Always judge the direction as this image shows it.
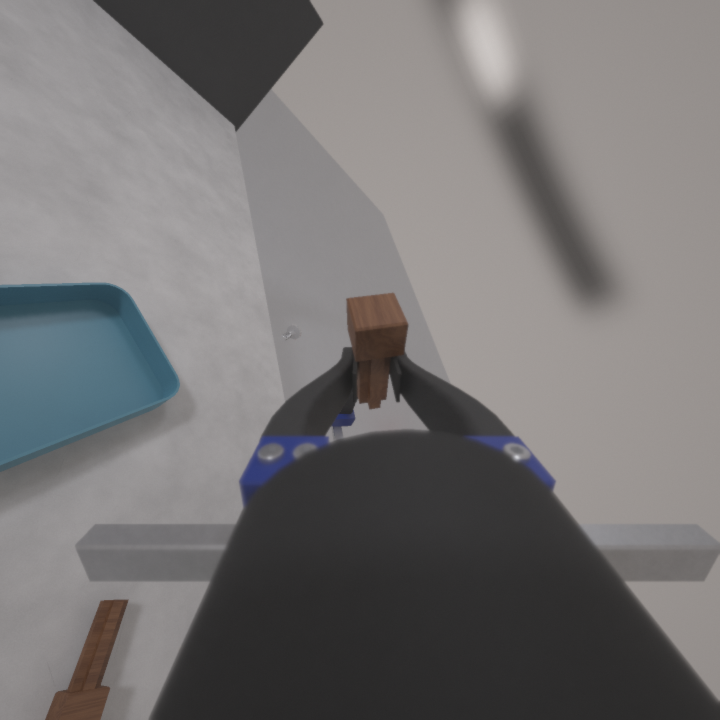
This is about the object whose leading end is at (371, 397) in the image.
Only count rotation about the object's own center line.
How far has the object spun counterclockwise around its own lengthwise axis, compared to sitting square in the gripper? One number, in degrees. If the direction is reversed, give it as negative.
11
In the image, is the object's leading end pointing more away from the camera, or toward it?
away
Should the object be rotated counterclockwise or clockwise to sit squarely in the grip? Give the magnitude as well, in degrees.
clockwise, 11 degrees
